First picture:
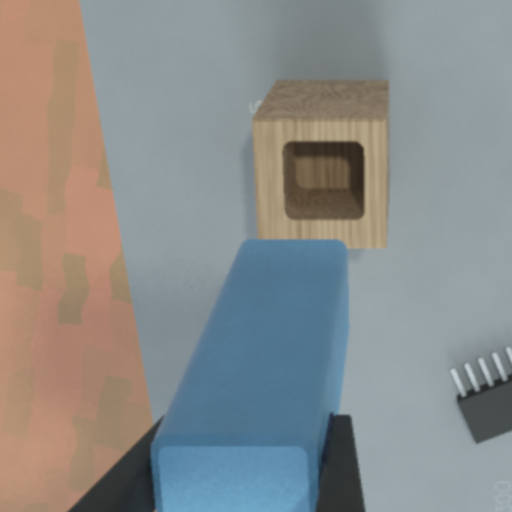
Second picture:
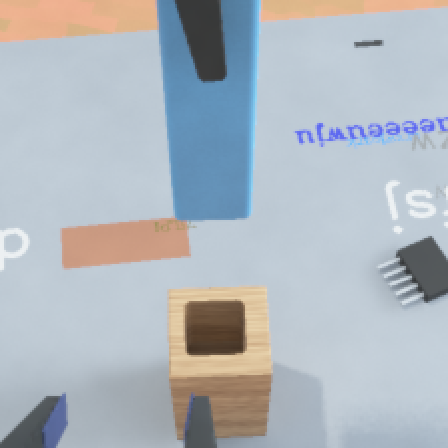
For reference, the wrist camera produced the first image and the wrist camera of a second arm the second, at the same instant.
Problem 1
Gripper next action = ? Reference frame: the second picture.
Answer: It's lined up and straight, so push it straight in.
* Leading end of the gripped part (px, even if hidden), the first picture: (295, 288)
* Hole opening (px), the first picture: (324, 181)
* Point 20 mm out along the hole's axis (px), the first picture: (318, 201)
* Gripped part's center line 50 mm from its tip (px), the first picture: (266, 397)
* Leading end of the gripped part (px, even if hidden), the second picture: (211, 190)
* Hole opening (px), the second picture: (215, 327)
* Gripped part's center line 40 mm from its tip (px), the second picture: (209, 95)
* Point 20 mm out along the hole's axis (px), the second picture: (214, 300)
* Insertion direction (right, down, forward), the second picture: [-0.03, 0.46, 0.89]
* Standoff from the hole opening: 84.2 mm
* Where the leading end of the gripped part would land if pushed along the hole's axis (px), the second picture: (215, 327)
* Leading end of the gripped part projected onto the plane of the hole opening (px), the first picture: (324, 181)
